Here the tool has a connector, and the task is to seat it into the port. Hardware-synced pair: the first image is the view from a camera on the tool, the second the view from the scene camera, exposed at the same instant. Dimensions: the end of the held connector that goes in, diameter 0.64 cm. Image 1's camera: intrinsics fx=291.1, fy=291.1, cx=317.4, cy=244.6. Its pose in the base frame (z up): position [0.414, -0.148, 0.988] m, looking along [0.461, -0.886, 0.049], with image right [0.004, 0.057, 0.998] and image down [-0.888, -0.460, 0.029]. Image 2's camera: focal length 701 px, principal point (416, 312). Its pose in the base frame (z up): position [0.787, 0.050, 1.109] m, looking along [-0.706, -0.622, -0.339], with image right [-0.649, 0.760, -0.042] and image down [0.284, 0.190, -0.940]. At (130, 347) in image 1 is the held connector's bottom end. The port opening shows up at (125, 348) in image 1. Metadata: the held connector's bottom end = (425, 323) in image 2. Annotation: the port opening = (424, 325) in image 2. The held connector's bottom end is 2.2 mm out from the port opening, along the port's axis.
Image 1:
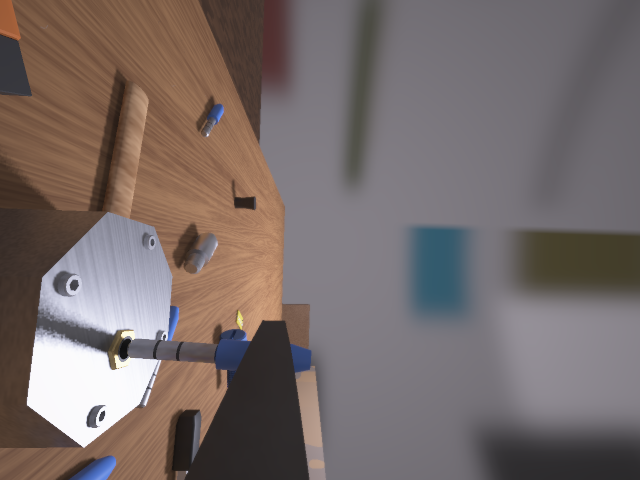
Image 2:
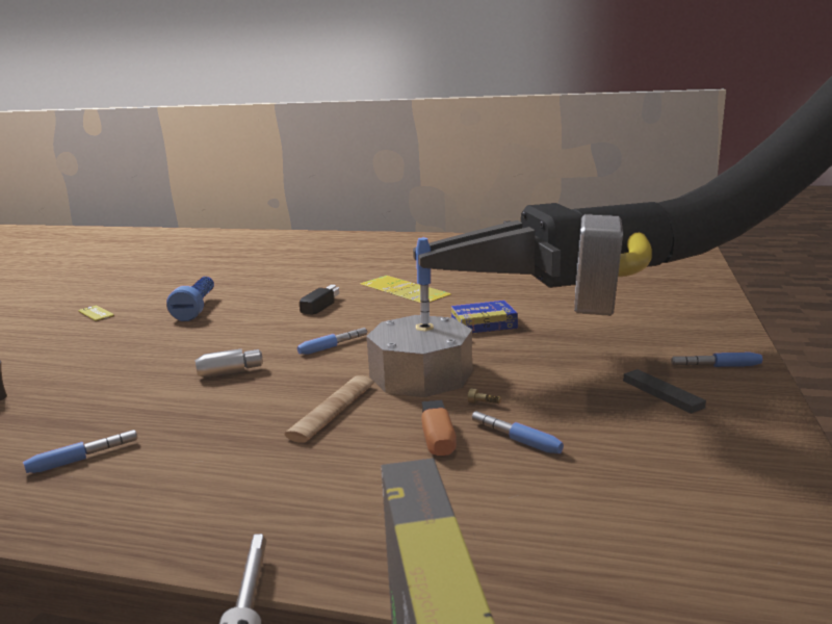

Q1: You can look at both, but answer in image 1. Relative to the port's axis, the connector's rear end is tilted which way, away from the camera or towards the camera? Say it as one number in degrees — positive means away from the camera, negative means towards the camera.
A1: +1.5
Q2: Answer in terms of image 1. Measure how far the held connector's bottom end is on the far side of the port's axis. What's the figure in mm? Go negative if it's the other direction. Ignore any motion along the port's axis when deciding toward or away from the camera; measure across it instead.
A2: -1.1
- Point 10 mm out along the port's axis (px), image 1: (155, 349)
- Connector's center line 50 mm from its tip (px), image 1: (277, 357)
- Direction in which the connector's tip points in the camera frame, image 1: [-0.99, -0.09, -0.05]
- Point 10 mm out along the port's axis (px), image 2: (424, 312)
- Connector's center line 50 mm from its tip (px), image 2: (423, 255)
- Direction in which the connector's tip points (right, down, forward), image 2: [0.03, 0.96, 0.28]
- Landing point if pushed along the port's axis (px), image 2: (425, 326)
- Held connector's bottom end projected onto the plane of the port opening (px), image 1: (124, 347)
